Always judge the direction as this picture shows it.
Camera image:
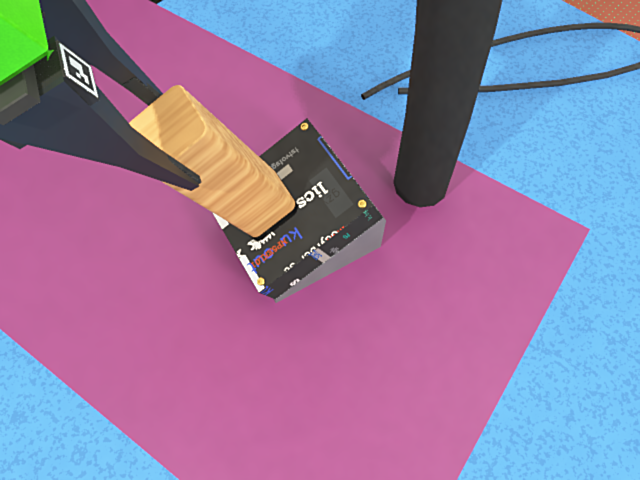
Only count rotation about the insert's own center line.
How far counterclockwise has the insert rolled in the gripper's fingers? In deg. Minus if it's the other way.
12
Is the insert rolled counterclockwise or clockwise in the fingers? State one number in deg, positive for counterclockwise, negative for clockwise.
12
